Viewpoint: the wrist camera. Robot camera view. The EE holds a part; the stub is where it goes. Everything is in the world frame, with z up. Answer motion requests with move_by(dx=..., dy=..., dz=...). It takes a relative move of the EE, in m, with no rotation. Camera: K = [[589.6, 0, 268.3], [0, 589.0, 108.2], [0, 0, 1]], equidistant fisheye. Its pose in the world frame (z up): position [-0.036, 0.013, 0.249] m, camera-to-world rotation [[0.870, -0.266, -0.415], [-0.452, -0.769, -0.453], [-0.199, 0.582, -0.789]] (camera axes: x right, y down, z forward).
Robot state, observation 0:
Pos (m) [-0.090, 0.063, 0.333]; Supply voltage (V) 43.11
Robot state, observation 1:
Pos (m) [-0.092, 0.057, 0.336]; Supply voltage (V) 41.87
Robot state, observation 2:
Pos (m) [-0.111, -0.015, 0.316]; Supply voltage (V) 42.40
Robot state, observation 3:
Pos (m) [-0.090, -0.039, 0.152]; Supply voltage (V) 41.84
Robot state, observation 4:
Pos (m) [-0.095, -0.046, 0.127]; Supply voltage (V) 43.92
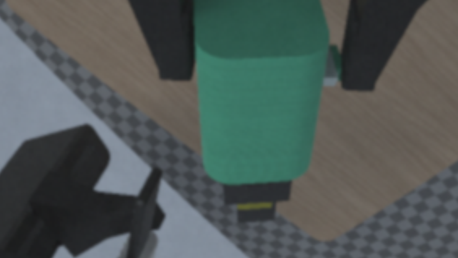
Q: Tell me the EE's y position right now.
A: -0.046

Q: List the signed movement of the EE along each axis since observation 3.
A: [-0.005, -0.007, -0.025]
